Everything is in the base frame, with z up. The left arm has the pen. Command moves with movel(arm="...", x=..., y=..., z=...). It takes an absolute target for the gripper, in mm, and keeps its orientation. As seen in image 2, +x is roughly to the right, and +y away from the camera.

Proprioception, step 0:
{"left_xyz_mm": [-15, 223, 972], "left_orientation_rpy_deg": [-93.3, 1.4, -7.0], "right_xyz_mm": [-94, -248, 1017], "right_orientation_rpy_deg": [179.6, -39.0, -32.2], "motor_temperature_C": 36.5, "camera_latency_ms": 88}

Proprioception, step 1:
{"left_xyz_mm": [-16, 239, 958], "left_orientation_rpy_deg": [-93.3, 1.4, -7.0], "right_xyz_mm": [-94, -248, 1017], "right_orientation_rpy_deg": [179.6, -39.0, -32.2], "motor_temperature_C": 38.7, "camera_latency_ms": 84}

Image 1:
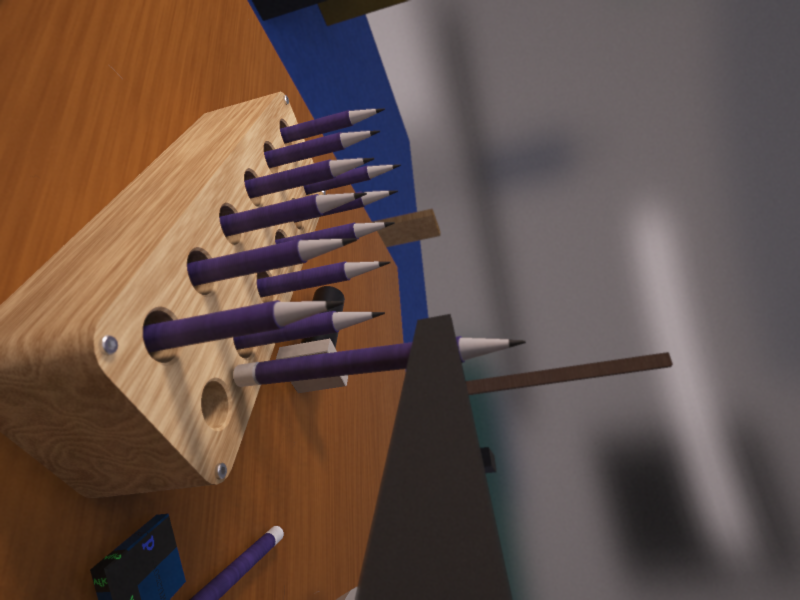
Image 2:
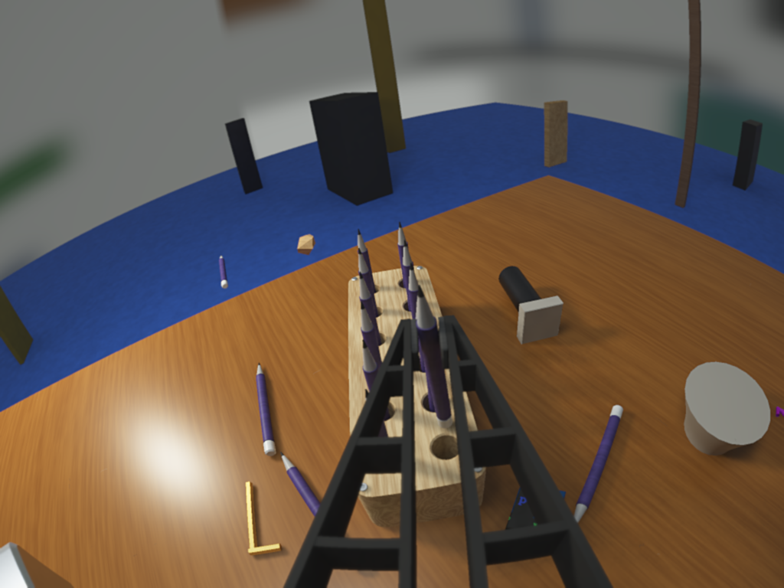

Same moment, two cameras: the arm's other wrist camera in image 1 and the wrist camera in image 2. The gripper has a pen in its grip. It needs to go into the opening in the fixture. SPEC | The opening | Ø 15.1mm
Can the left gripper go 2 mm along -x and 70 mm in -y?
movel(arm="left", x=-18, y=169, z=958)

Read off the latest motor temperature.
38.7 C
